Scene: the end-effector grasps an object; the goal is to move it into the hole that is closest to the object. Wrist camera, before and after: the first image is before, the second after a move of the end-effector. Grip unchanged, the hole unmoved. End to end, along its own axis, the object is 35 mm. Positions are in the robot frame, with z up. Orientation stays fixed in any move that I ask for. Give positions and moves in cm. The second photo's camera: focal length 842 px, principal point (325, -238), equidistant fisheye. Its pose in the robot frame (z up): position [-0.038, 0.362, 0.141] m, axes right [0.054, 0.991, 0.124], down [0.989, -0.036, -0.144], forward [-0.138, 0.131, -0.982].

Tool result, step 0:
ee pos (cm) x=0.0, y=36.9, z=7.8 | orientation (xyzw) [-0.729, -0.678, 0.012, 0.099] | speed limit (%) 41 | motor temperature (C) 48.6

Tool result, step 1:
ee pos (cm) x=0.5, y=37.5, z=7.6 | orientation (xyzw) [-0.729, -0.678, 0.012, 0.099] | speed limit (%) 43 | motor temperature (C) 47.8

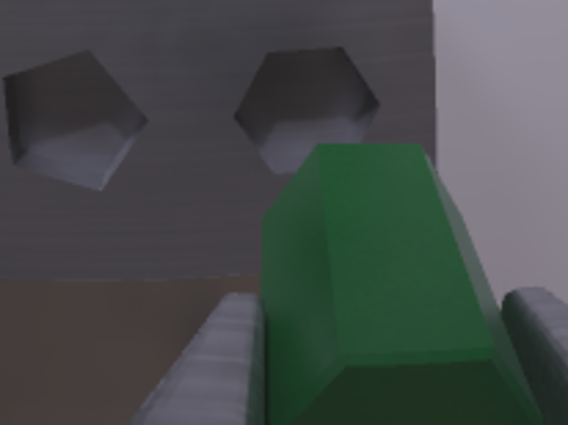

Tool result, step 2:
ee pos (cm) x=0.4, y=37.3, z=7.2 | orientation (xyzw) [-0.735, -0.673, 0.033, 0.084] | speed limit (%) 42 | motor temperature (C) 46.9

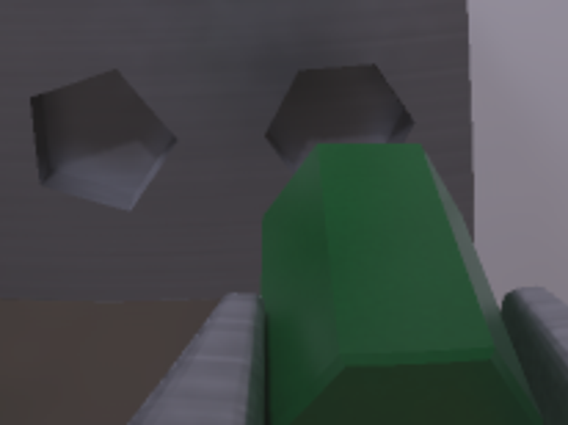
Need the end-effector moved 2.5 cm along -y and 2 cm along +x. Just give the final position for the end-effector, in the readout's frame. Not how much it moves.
x=2.4, y=34.8, z=7.2
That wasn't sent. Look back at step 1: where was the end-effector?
x=0.5, y=37.5, z=7.6
